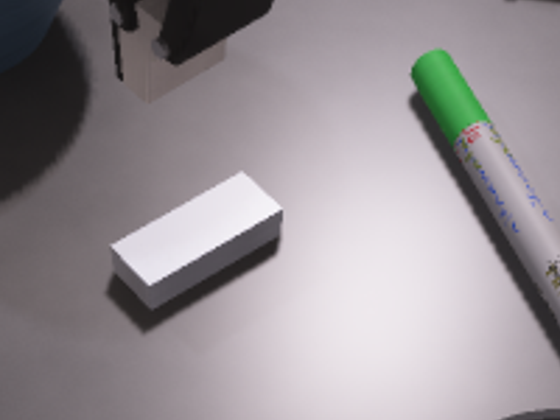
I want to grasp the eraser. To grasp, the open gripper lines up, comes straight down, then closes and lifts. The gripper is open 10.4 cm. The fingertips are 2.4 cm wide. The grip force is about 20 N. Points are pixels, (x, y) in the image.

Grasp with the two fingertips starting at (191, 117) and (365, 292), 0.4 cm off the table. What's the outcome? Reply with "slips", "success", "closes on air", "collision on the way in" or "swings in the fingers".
success
